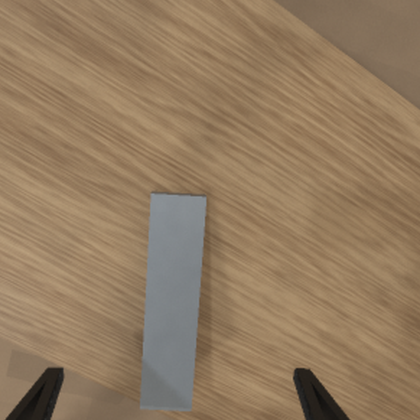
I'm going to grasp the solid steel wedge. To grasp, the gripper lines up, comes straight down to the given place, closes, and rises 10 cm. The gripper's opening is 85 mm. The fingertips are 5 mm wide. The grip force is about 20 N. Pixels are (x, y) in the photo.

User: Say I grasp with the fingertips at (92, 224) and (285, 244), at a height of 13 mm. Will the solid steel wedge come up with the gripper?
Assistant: No
